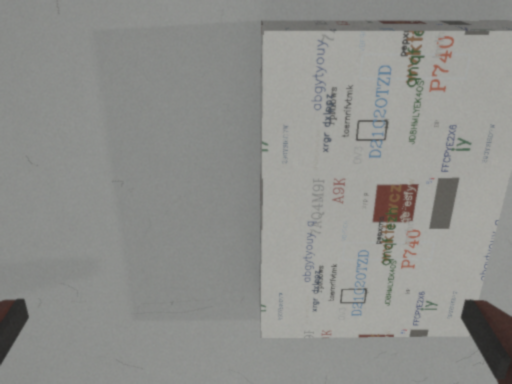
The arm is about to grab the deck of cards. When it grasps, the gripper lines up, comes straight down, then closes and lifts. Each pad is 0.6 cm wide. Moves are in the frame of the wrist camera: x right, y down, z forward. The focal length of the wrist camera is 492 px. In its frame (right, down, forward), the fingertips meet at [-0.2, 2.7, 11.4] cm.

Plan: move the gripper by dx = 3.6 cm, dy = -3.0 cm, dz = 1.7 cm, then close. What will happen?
It's held firmly, and lifts cleanly.
